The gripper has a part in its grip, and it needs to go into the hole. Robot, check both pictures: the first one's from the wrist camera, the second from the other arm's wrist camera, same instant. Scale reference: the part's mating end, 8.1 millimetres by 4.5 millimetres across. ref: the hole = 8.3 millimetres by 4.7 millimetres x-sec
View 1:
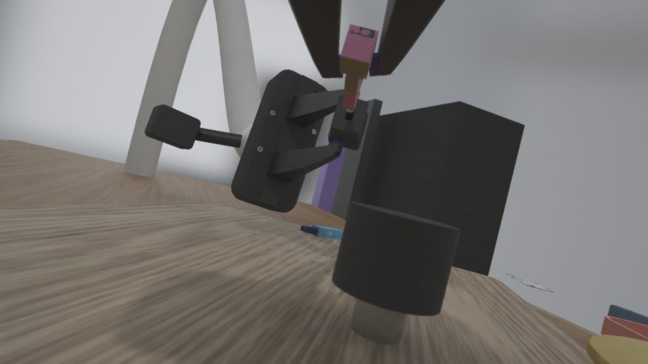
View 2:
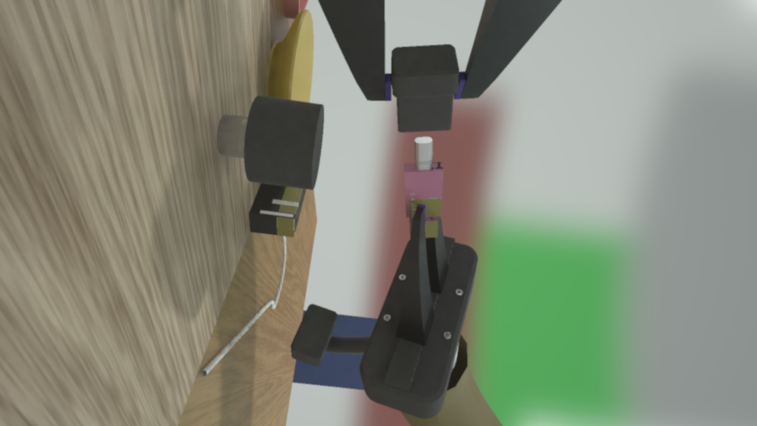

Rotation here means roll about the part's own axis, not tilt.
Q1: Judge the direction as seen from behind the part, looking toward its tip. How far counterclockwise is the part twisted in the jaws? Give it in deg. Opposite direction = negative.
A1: -19
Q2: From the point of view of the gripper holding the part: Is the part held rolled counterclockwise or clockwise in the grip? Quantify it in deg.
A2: clockwise, 19°
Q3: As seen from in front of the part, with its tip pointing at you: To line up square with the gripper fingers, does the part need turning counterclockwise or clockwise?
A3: clockwise
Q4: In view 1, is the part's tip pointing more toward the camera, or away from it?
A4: away
